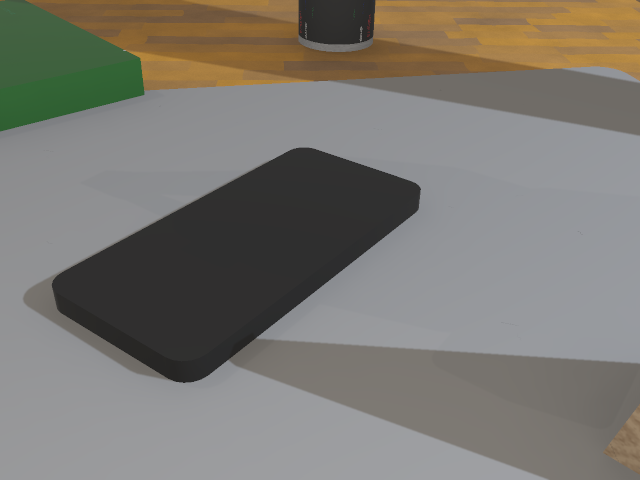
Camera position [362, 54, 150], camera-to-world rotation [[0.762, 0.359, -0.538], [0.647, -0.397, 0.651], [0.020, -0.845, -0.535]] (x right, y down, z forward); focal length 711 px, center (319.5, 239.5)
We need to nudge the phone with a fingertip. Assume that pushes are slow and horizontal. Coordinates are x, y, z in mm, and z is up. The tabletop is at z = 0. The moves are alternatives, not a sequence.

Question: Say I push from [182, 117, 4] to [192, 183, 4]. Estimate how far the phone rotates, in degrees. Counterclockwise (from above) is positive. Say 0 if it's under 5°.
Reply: 0

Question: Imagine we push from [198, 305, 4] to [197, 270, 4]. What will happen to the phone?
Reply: It slides along with almost no turn.

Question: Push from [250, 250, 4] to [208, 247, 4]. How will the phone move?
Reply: It slides, and turns counterclockwise by about 20° (seen from above).

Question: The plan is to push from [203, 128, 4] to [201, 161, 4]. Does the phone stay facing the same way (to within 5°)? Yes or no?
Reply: Yes

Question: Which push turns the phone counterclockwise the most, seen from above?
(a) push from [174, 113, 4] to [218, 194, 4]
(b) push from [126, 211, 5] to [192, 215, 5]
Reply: (a)

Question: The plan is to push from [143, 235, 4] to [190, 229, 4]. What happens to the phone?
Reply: It slides, and turns clockwise by about 15° (seen from above).

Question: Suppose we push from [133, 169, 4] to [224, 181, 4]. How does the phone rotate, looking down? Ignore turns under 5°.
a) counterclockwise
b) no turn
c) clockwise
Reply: a

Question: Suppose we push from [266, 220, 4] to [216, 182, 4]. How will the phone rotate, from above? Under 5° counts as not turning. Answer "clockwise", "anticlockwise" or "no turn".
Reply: clockwise

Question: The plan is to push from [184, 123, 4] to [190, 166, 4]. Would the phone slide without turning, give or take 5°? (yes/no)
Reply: yes

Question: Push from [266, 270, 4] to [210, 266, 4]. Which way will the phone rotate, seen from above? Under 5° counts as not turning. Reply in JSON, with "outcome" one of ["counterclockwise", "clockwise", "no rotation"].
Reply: {"outcome": "counterclockwise"}
